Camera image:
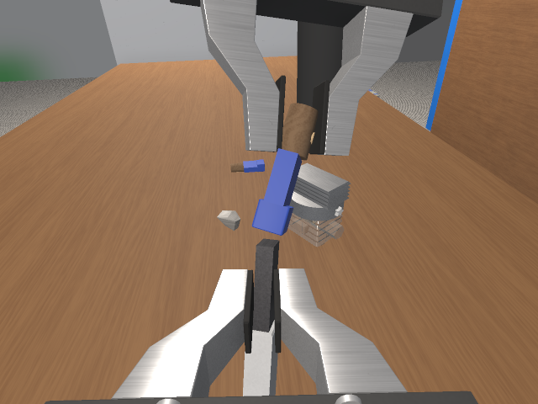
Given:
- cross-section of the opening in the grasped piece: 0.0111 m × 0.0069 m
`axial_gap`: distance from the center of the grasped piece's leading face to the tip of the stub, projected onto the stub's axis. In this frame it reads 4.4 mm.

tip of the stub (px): x=268, y=242
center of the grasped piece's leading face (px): x=270, y=229
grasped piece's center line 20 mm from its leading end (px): x=285, y=175
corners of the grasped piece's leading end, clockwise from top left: x=251, y=226, x=259, y=223, x=286, y=232, x=282, y=236
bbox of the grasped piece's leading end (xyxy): [251, 223, 286, 236]
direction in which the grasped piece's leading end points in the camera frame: [-0.27, 0.96, 0.04]
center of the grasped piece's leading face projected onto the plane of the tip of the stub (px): x=269, y=241
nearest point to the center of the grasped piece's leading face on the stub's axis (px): x=268, y=230
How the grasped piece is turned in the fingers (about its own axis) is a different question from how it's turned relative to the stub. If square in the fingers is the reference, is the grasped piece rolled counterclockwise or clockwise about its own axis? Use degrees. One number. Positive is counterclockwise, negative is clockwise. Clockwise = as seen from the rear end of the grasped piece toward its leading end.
-20.6
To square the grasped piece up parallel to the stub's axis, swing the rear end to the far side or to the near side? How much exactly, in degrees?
5.3° to the near side
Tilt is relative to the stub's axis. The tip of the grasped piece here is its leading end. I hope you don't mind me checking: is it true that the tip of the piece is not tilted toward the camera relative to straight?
No
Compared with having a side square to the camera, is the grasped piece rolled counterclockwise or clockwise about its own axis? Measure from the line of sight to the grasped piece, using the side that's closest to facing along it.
clockwise
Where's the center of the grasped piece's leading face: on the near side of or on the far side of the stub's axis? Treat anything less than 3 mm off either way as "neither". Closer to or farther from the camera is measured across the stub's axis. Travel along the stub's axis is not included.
neither
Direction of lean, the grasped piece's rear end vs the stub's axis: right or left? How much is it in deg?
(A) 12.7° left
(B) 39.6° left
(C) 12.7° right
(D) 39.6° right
C
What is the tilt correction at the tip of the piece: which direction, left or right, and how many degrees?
Right, 12.7°
